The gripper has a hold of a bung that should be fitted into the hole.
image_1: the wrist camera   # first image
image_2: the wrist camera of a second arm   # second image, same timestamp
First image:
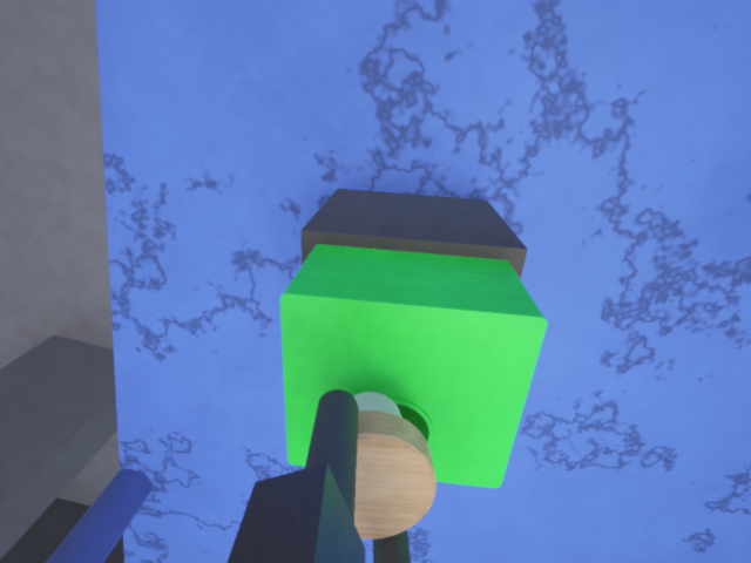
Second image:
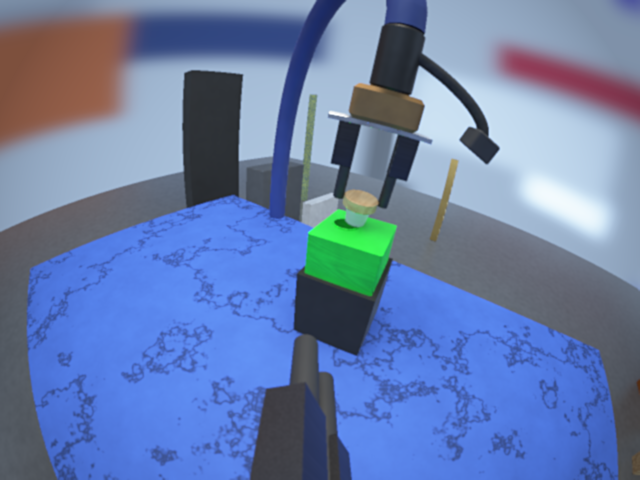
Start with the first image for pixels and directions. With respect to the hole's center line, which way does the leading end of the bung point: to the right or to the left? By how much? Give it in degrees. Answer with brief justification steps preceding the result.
Leading end at (369, 418)
30 mm back along its center line: (369, 477)
If it were straight, that would be at (361, 484)
The difference has a component of 8.0 px to the right
At about 2.98 px/mm, that's 8.0 / 2.98 = 2.7 mm
Its tail end leans asin(2.7 / 30) = 5° that way, so its leading end points to the left
Answer: 5 degrees left
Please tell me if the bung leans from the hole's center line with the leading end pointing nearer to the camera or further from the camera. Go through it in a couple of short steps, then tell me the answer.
If it were straight, the bung would be seen about 45° from end-on
It's seen about 38° from end-on
Its tail end leans 45 - 38 = 7° nearer to the camera, so its leading end points further from the camera
Answer: further
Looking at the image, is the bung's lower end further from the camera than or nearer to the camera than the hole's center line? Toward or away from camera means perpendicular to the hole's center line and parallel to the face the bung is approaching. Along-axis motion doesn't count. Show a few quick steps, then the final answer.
The first image: leading end at (369, 418), hole at (392, 432)
The second image: leading end at (354, 221), hole at (346, 223)
Let g be the gap along the axis, d the offset away from the first image's camera, and s the offset to the right in the first image
s ≈ -9.8 mm
In the first image it looks -4.5 mm out along the axis: 0.72 g + 0.69 d + 0.03 s = -4.5
In the second image it looks 10.7 mm across the axis (right is positive): -0.96 d - 0.28 s = 10.7
Solving: g = 2.1 mm, d = -8.3 mm
Answer: nearer
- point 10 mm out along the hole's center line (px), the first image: (390, 451)
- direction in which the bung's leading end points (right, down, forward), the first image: [-0.01, -0.30, 0.95]
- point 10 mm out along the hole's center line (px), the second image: (347, 216)
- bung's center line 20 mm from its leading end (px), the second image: (358, 208)
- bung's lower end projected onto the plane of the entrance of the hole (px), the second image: (354, 222)
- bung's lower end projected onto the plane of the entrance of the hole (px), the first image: (370, 414)
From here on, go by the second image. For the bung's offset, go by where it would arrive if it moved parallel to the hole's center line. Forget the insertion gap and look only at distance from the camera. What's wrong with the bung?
Too far from the camera.
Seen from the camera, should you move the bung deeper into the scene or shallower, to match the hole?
Shallower
